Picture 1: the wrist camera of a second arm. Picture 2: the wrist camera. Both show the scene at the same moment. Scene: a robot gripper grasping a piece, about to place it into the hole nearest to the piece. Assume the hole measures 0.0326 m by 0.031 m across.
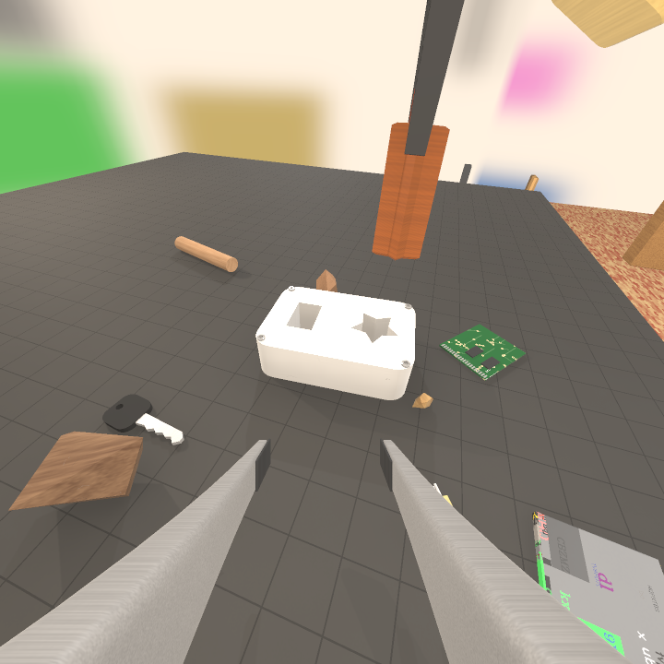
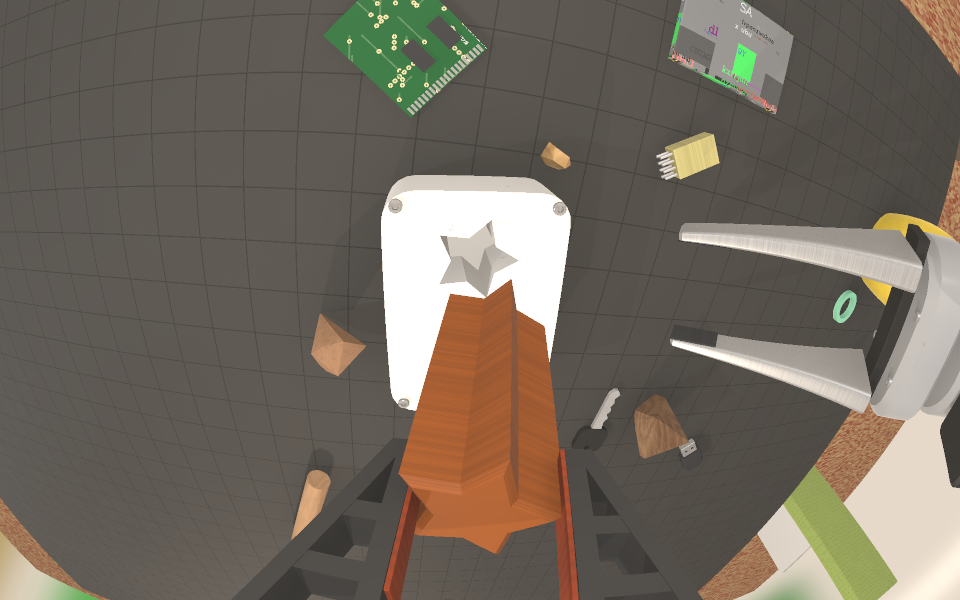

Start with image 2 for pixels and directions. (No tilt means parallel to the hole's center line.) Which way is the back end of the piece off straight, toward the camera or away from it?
Toward the camera, by 4°.
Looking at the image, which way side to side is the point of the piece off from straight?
Right
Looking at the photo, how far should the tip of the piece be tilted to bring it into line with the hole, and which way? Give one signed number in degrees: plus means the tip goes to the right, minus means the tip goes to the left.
-10°
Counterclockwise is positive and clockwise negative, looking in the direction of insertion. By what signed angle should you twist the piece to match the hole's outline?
-2°
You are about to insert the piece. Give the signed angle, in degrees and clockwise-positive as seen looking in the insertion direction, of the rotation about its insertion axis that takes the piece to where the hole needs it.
+2°
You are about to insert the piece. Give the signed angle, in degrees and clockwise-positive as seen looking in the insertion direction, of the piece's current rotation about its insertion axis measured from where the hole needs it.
-2°
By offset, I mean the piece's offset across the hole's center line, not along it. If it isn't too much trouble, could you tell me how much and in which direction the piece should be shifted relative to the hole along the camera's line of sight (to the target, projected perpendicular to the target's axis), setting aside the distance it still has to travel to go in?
5 mm away from the camera
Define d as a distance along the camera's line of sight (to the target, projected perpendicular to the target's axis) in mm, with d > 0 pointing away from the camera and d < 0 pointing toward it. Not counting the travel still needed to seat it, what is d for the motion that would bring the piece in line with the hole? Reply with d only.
5
